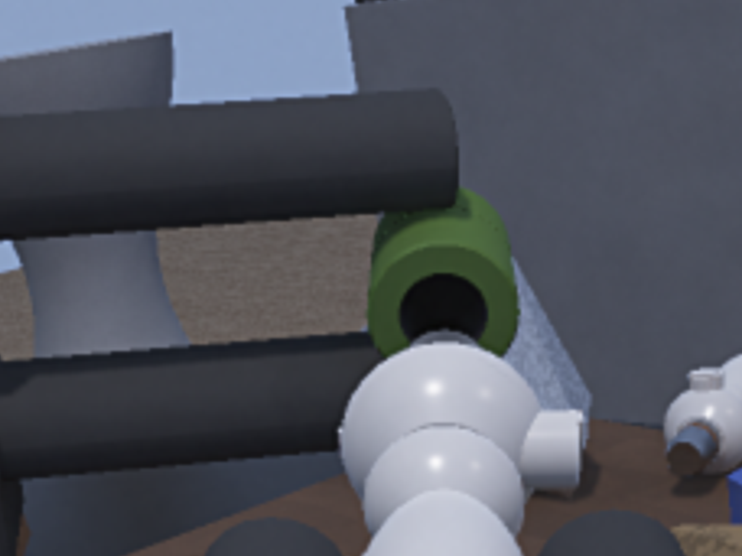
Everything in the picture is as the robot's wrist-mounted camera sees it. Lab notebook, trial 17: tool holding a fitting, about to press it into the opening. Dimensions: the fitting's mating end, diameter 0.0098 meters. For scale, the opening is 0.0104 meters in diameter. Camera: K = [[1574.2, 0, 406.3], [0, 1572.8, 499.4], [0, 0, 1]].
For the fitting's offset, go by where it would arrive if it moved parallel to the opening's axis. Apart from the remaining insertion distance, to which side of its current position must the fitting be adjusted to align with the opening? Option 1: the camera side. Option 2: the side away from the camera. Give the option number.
1
